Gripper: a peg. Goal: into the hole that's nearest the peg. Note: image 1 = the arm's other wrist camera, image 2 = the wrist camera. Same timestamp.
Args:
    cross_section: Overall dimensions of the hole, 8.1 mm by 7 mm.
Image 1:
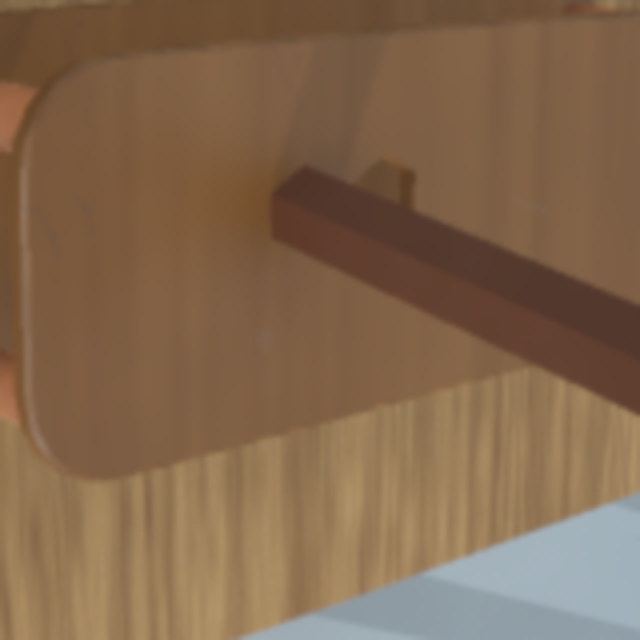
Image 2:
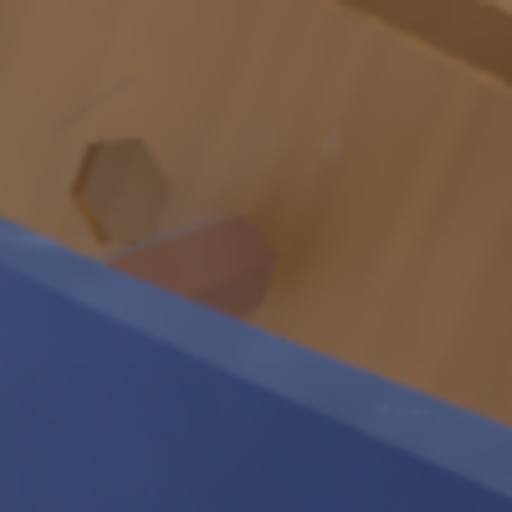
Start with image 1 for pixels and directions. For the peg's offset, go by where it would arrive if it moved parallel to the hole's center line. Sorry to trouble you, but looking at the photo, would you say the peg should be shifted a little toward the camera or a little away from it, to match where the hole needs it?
away

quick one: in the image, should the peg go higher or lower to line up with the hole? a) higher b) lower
a

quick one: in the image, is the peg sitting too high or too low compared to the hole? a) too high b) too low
b

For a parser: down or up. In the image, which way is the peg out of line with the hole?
down

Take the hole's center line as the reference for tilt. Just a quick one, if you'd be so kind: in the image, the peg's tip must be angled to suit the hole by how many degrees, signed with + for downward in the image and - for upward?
+6°

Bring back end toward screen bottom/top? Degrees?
Toward screen top, 6°

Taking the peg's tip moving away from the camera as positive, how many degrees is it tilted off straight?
7°

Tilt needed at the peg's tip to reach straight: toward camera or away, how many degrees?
Toward, 7°

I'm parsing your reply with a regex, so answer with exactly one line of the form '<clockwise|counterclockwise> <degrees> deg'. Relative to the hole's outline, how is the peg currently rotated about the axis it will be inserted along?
counterclockwise 5 deg

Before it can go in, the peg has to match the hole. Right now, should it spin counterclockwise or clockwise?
clockwise
